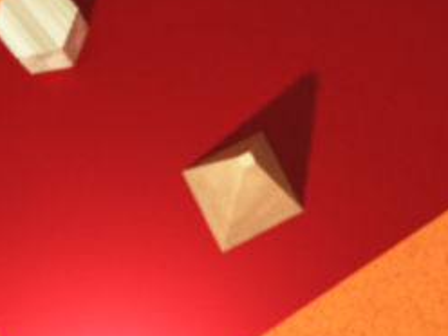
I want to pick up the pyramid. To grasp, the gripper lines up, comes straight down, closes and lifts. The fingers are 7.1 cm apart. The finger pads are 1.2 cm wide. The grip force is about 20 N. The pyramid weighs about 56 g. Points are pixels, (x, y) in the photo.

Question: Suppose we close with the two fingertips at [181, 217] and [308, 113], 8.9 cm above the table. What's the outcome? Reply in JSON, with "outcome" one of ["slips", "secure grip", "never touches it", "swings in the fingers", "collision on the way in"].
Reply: {"outcome": "secure grip"}
